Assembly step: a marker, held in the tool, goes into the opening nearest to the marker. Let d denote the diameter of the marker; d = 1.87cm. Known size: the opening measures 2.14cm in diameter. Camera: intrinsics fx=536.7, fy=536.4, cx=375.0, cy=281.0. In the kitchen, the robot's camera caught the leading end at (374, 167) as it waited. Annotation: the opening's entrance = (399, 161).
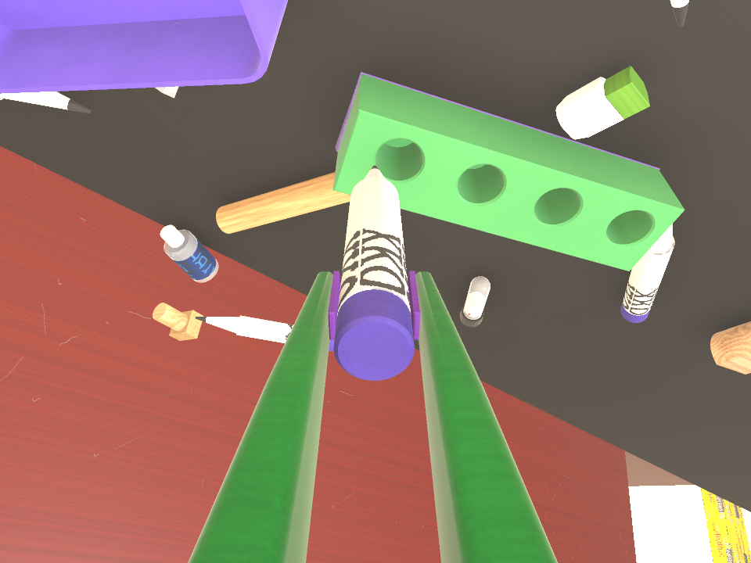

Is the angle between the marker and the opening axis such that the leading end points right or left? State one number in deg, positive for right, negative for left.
-1
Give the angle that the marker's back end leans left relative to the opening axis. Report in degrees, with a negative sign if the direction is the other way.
-1
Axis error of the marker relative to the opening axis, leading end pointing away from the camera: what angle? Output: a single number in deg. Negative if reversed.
14
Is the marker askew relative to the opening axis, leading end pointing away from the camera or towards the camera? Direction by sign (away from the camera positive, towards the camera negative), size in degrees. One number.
14
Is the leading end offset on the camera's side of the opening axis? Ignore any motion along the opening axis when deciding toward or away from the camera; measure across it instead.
no
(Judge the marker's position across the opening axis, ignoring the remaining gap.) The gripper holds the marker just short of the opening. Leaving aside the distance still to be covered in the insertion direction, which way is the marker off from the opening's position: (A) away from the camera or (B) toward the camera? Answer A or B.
A
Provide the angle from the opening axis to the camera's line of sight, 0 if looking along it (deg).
32°
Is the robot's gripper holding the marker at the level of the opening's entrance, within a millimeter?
yes
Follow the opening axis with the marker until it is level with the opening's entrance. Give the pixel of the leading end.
(374, 166)
